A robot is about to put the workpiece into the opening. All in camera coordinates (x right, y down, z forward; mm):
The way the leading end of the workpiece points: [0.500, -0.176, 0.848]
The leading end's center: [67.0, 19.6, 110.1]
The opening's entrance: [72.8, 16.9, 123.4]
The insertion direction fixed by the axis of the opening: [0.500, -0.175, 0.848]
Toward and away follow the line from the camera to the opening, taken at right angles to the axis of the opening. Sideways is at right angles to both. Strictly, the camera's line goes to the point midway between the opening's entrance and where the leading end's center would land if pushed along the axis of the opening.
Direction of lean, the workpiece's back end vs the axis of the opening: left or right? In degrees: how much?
0°
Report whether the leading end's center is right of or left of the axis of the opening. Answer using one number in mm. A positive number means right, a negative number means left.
1.7
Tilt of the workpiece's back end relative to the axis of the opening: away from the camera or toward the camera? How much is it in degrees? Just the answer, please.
0°
